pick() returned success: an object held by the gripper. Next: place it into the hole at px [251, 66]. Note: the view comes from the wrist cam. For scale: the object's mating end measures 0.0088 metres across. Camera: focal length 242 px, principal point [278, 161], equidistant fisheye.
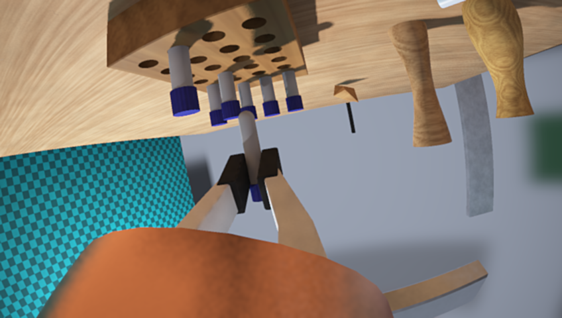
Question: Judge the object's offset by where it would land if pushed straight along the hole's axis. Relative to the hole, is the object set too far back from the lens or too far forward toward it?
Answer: Too far forward toward the lens, 6 mm.
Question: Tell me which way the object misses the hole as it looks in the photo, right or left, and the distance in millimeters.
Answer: Left, 8 millimeters
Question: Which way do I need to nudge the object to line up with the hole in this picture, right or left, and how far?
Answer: Right, 8 mm
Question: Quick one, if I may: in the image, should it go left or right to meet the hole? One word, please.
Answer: right
